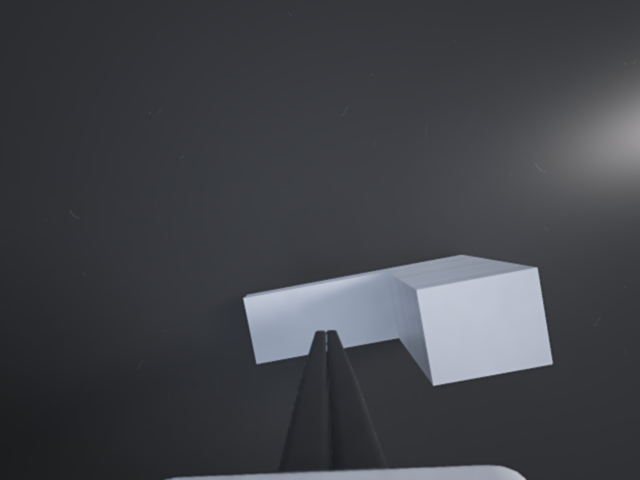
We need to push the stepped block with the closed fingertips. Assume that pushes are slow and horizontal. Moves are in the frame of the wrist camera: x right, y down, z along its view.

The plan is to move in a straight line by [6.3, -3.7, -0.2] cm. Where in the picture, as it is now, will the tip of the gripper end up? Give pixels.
[445, 270]

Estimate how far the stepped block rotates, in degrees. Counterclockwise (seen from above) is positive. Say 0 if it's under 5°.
-19

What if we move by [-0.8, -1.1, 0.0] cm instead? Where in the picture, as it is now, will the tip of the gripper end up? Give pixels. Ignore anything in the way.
[311, 317]

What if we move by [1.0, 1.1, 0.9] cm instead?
[344, 352]

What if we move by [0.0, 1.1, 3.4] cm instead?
[325, 334]
